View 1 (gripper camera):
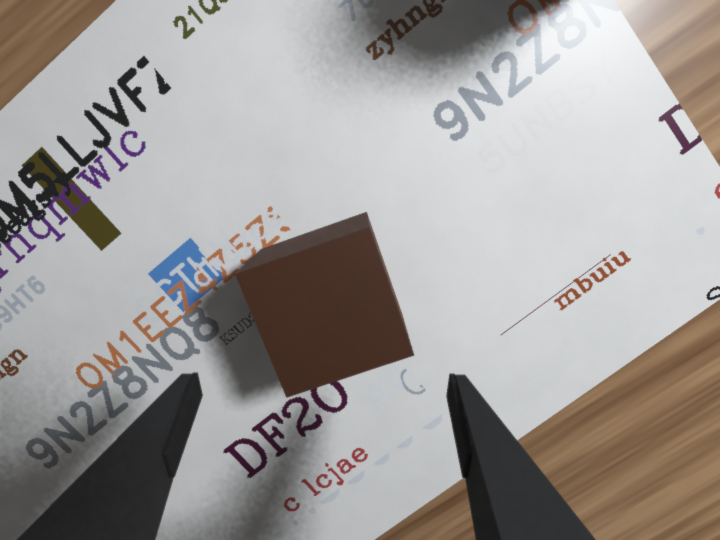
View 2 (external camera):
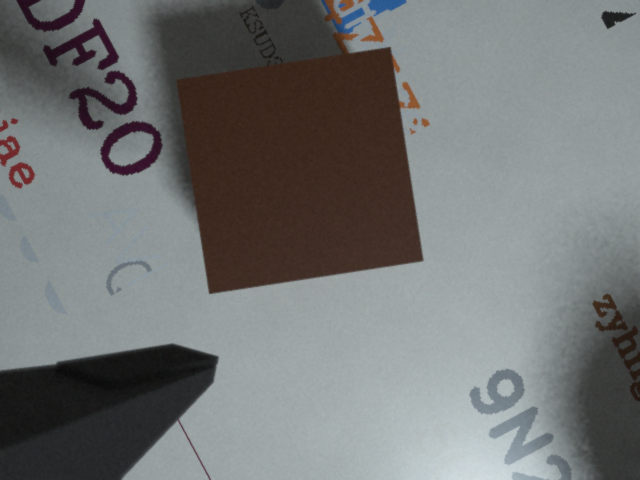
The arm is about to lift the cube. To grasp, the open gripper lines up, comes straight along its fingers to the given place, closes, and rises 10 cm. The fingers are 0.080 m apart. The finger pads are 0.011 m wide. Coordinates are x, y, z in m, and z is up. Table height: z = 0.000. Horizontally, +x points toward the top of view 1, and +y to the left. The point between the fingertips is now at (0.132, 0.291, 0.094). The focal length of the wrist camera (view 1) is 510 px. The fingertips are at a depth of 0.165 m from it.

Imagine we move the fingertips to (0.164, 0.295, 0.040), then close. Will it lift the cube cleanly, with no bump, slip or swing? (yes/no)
yes

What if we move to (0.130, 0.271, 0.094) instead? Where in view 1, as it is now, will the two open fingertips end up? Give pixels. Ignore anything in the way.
(262, 391) and (507, 392)

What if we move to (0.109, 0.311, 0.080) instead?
(160, 428) and (382, 428)

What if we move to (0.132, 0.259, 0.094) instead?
(300, 383) and (546, 384)

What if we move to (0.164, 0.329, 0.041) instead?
(141, 256) and (335, 257)
